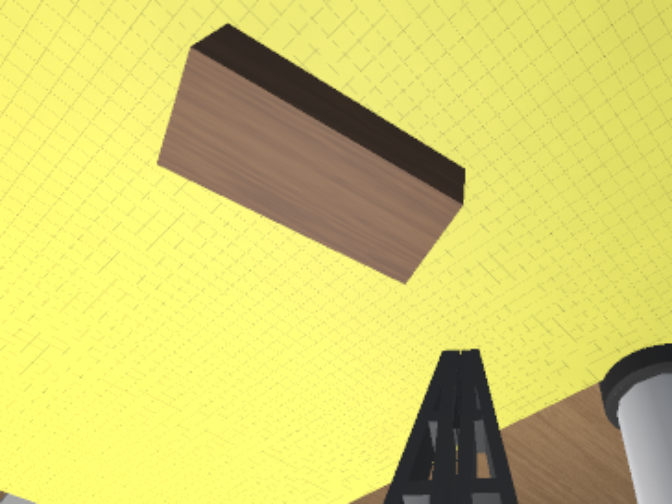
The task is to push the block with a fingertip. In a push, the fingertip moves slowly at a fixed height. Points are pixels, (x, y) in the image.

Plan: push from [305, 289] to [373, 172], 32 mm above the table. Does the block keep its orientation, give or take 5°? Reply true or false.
false
